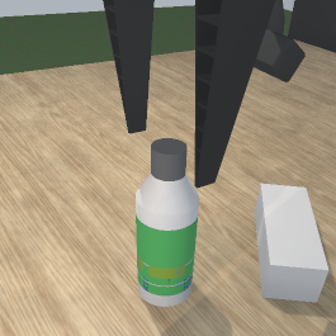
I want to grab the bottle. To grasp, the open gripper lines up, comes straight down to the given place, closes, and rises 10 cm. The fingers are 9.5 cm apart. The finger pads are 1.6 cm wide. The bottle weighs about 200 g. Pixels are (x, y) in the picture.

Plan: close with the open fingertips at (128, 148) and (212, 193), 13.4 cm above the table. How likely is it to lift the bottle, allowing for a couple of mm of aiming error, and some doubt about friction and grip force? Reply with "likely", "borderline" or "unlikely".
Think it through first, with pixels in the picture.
Way in: clear.
The fingers overlap it by 2.0 cm from their tips.
Width at the pads: 2.7 cm
Once gripped, the pads press on it head-on.
Weight: about 200 g
Center of mass: (166, 236), 0.1 cm horizontally from the middle of where it's gripped
The pads can hold that.
Answer: likely
